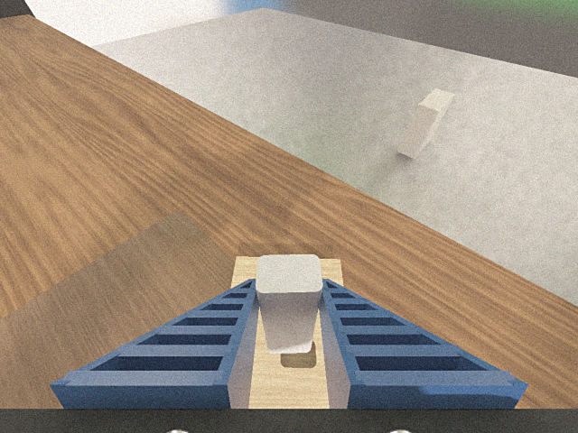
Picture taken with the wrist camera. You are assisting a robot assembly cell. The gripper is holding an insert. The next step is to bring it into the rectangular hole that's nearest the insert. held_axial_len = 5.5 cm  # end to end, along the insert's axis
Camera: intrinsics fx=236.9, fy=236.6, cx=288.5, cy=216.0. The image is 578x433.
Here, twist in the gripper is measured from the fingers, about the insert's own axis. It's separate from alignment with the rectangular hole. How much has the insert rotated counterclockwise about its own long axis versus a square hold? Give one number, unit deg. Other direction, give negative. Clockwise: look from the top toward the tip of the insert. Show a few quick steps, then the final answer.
Across its tip, its midline runs from (267, 337) to (310, 336)
Square in the fingers, that would run from (267, 337) to (310, 337)
So it's rolled about 2° counterclockwise
Answer: 2
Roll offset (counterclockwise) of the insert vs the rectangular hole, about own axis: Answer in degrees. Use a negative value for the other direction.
3
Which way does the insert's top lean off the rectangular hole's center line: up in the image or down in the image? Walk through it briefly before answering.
Tip at (288, 337)
50 mm back along its center line: (288, 281)
If it were straight, that would be at (291, 300)
The difference has a component of 19.5 px up in the image
At about 3.05 px/mm, that's 19.5 / 3.05 = 6.4 mm
Its top leans asin(6.4 / 50) = 7° that way, so its tip points down in the image
Answer: up
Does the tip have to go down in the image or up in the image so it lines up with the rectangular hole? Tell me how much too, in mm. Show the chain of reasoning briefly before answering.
Tip at (288, 337), rectangular hole at (298, 352)
Gap along the axis ≈ 50.7 mm
Pushed straight in, it lands at (287, 355)
Its miss has a component of 2.5 px down in the image
Scale that way ≈ 1.78 px/mm
Offset = 2.5 / 1.78 = 1.4 mm
Answer: 1.4 mm up
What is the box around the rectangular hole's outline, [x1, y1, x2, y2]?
[280, 338, 316, 368]
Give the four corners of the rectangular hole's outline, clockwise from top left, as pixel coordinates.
(281, 338), (315, 339), (316, 368), (280, 367)
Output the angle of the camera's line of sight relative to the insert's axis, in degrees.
19
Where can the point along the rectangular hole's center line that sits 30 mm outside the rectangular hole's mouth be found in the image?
(300, 343)
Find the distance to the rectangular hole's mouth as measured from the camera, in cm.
17.7 cm
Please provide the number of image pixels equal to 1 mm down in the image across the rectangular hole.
1.8
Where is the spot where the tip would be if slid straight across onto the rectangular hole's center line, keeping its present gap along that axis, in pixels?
(303, 334)
